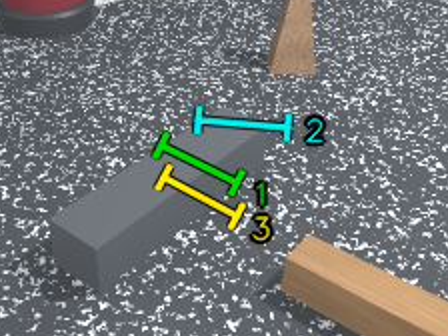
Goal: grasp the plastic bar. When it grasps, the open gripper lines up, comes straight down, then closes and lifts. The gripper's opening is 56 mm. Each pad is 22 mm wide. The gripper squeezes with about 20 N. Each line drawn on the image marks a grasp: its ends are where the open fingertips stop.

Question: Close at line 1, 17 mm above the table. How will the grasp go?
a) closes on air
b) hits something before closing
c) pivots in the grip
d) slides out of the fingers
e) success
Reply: e
